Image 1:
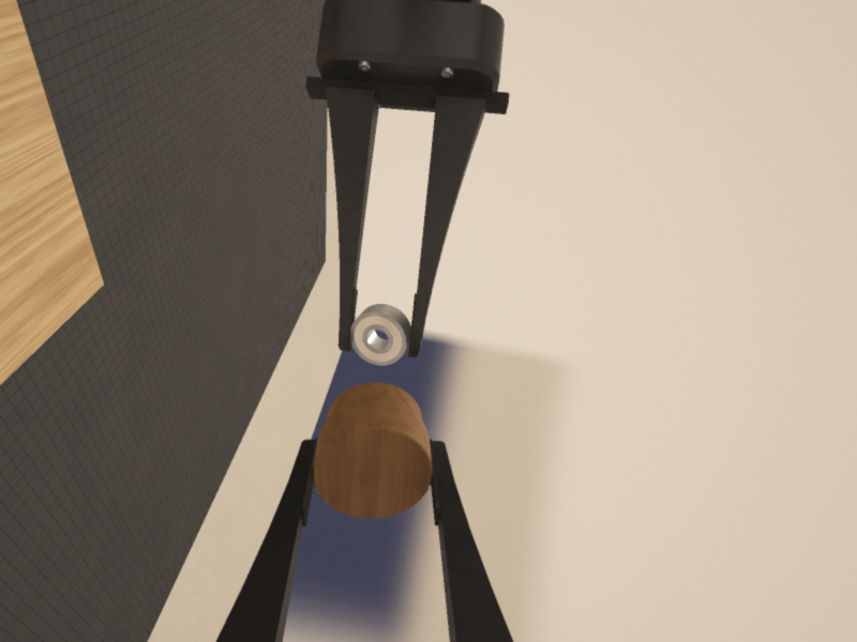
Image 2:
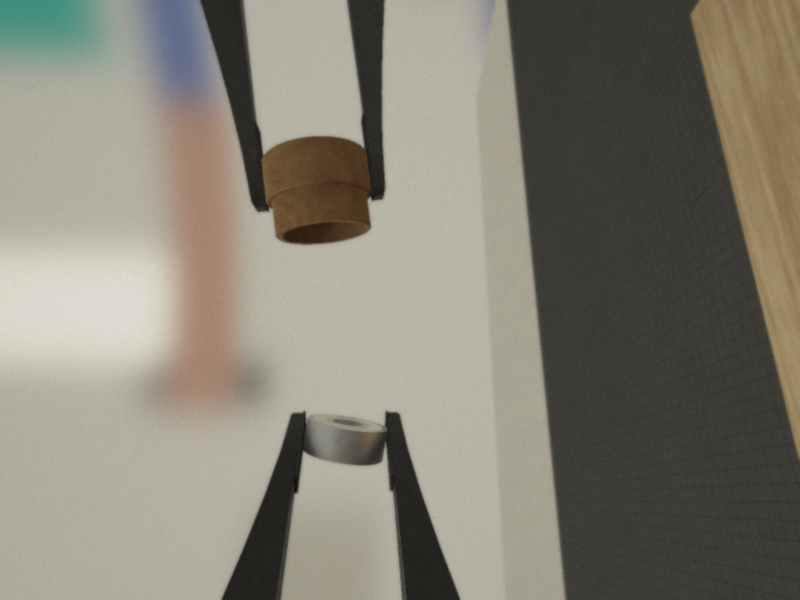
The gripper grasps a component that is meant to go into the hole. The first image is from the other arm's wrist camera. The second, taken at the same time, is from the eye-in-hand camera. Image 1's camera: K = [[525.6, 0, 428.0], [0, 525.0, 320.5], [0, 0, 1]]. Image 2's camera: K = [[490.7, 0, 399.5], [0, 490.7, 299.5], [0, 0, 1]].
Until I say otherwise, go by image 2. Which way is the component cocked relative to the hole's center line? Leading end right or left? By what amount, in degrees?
Right, 17.2 degrees
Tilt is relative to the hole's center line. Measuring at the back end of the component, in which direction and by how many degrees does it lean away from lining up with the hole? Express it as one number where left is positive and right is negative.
+17.2°
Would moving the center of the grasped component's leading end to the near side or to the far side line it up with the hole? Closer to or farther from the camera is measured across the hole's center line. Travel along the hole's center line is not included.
Near side
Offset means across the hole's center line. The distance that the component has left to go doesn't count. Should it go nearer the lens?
Yes
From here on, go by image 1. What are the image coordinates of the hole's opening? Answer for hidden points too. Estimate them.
[375, 421]
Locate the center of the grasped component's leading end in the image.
[377, 339]
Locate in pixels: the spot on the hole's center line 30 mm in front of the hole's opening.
[376, 369]
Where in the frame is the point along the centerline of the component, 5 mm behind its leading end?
[381, 334]
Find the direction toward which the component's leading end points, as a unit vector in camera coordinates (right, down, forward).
[-0.23, 0.39, -0.89]
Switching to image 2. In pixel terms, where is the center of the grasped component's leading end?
[348, 422]
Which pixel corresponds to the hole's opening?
[324, 233]
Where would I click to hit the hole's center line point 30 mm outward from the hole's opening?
[336, 330]
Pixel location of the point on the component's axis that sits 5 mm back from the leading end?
[345, 439]
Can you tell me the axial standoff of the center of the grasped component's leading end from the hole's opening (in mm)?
58 mm
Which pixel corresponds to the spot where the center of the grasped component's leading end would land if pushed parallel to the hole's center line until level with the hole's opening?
[324, 235]
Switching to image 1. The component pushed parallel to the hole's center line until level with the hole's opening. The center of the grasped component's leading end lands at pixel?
[374, 428]
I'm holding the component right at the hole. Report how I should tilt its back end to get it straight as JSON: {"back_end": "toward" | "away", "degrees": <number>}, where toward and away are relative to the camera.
{"back_end": "toward", "degrees": 1.6}
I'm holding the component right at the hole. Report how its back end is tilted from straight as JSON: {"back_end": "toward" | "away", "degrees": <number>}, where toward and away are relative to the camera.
{"back_end": "away", "degrees": 1.6}
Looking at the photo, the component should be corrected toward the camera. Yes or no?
Yes
